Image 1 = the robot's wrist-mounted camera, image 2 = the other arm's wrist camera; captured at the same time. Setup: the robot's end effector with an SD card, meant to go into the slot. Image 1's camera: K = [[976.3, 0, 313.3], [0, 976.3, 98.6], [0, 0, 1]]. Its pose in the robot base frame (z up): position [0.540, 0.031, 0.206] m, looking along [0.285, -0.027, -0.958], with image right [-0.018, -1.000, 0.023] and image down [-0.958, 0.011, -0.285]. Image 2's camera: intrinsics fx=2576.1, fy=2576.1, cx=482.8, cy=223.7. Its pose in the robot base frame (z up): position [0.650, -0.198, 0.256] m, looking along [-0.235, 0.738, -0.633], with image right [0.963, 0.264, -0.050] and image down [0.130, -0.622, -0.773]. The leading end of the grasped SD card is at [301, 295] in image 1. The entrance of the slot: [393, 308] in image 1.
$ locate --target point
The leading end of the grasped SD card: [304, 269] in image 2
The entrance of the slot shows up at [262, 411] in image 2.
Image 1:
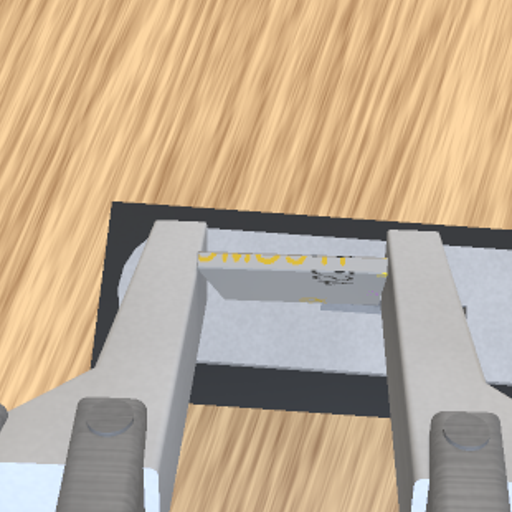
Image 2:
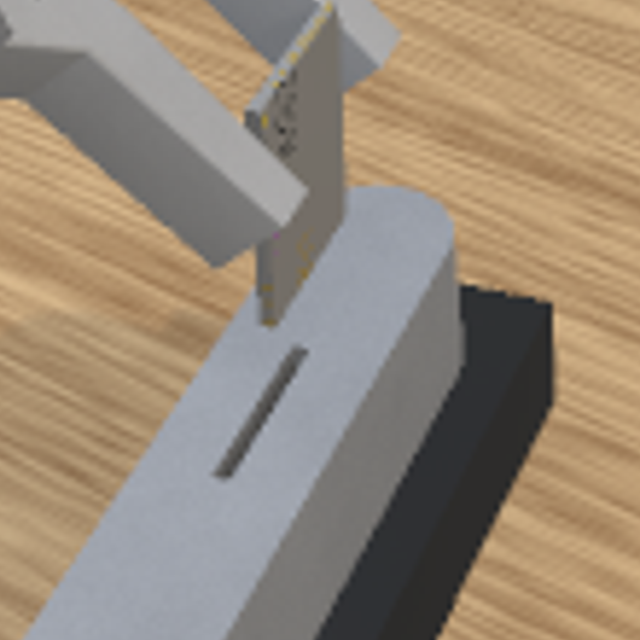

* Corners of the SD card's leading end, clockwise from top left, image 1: [225, 286], [378, 291], [378, 305], [224, 299]
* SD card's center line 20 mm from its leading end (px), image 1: [296, 276]
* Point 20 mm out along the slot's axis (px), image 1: [407, 297]
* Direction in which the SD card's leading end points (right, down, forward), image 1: [0.03, 0.32, 0.95]
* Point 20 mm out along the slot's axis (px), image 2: [244, 287]
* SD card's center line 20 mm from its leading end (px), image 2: [297, 138]
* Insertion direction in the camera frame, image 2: [0.05, 0.77, 0.63]
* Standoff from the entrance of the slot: 10.1 mm
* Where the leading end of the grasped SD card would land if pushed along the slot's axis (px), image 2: [311, 330]
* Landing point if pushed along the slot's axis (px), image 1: [300, 301]
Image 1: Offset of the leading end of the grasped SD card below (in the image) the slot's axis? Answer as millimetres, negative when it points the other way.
-1.1
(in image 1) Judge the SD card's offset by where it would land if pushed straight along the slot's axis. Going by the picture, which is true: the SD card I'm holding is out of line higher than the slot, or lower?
higher
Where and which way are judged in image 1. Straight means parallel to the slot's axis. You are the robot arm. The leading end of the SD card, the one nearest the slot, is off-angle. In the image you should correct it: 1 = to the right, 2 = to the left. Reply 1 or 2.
2
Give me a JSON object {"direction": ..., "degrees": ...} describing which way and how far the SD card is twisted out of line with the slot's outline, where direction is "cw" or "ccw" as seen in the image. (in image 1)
{"direction": "ccw", "degrees": 2}
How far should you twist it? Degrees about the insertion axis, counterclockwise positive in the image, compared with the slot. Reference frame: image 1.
-2
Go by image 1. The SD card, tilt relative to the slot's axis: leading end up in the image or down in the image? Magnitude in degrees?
2° down
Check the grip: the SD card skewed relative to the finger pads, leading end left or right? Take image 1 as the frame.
Right
